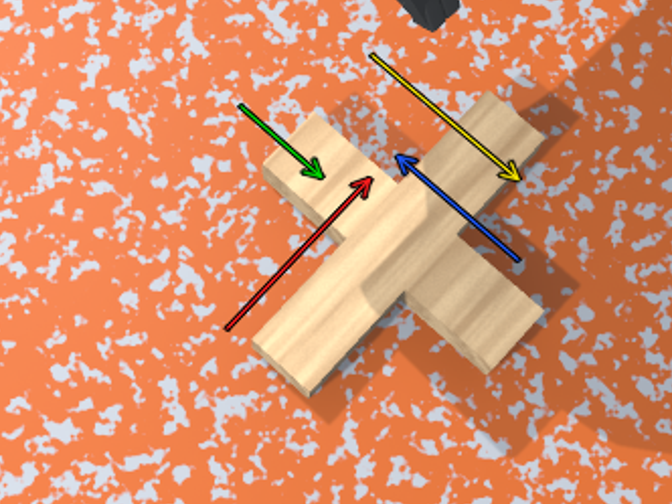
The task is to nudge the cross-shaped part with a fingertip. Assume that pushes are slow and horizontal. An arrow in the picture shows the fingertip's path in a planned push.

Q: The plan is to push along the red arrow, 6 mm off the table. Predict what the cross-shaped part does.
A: It slides, and turns clockwise by about 30° (seen from above).
